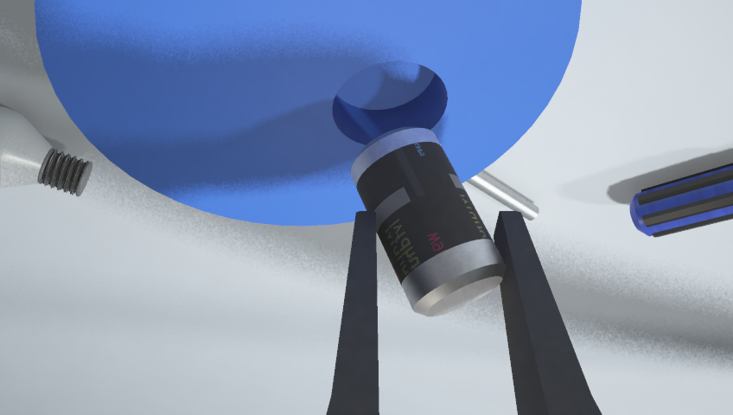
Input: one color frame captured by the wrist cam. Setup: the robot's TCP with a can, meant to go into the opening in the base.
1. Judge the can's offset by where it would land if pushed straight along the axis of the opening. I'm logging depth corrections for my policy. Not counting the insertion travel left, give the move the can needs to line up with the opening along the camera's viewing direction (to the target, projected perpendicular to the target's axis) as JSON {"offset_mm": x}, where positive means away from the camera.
{"offset_mm": -4.9}
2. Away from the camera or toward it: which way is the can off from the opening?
away
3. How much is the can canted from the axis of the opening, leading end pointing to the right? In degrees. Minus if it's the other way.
-14
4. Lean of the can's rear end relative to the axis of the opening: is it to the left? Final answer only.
No
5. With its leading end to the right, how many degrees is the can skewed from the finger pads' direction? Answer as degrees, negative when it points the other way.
-23
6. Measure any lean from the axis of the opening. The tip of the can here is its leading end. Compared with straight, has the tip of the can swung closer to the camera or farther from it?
closer
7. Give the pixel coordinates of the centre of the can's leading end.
[390, 150]
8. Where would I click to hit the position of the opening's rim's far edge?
[397, 145]
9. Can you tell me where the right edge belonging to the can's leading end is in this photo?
[424, 135]
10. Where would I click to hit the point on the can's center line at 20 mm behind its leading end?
[424, 219]
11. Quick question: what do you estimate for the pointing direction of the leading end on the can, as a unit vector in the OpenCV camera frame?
[-0.39, -0.84, 0.39]
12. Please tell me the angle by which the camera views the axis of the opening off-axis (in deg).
45
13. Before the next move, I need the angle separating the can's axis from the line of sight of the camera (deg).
63
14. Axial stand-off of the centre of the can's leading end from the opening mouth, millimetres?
9.8 mm
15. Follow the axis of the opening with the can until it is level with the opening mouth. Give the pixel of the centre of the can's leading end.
[384, 122]
